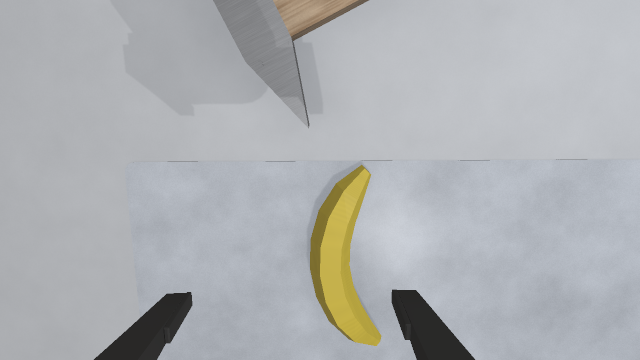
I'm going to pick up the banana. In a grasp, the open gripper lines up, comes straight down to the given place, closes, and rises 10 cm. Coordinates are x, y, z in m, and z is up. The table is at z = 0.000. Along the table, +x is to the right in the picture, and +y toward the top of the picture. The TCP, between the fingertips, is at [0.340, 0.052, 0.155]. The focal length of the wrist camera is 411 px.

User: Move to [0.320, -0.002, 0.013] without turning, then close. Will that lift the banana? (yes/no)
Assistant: no
